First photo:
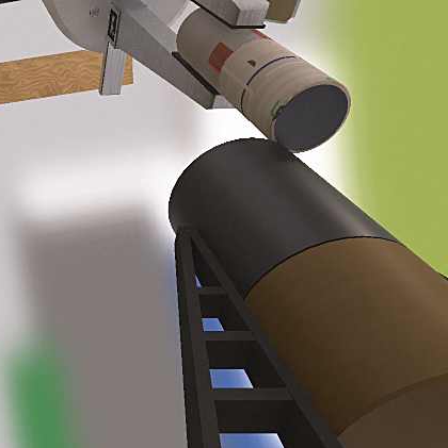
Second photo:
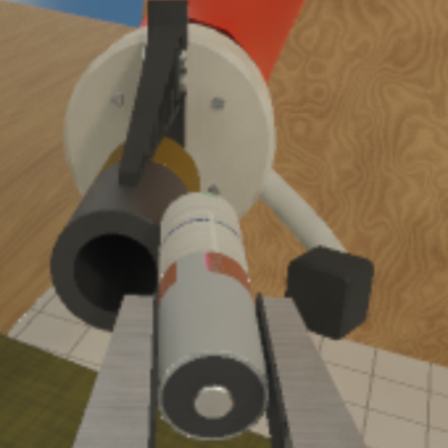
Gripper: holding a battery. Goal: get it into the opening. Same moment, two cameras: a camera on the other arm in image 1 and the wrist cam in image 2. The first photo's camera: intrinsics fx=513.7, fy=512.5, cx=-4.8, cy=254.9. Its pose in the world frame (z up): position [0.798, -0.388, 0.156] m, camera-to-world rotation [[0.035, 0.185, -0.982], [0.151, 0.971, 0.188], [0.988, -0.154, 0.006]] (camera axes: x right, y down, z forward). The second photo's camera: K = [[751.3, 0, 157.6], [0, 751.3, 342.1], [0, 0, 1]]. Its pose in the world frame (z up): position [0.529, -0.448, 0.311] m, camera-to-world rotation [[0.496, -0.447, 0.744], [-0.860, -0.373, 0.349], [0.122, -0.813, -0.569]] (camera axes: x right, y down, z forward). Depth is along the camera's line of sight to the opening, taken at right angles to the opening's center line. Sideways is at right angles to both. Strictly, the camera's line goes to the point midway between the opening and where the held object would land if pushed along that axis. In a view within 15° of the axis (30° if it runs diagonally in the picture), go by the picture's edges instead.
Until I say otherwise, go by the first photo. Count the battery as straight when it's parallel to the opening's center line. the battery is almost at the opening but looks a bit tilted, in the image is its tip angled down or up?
its tip is angled down.

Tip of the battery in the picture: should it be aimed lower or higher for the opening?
higher

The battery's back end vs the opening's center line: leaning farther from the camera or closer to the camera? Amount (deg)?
Closer, 7 degrees

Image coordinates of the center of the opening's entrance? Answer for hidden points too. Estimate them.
[233, 198]

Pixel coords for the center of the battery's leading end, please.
[310, 119]

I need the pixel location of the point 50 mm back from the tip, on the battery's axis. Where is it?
[222, 49]

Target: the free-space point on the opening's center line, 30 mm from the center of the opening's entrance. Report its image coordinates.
[195, 152]

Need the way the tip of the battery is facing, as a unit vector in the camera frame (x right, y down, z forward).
[0.08, 0.64, -0.77]

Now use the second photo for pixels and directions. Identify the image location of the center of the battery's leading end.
[199, 228]

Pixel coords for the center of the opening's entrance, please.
[115, 274]

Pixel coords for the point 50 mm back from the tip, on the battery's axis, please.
[209, 347]

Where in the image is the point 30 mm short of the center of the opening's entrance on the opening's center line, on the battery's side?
[92, 331]

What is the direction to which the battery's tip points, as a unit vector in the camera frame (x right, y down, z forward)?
[0.01, -0.55, 0.84]

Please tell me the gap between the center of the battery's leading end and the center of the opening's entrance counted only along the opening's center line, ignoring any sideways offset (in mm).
1.2 mm

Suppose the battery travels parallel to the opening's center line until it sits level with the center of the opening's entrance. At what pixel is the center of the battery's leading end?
[200, 226]

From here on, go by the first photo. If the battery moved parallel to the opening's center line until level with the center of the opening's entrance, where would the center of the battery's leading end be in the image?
[313, 120]

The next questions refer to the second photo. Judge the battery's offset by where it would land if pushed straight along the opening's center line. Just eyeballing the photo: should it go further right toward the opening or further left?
It should go further left.

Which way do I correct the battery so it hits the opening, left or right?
left
